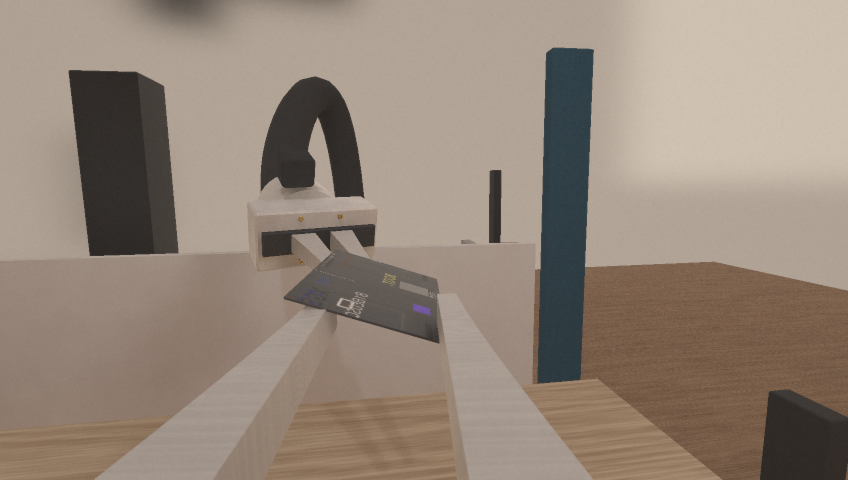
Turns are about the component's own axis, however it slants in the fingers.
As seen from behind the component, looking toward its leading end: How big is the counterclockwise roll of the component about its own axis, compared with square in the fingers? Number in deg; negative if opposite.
-18
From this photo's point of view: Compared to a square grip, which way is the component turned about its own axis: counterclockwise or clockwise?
clockwise
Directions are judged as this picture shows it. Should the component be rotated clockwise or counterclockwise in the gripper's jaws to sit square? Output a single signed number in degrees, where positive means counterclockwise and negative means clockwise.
+18
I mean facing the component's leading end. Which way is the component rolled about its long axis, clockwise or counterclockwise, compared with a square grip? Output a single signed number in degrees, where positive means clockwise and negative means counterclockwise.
-18
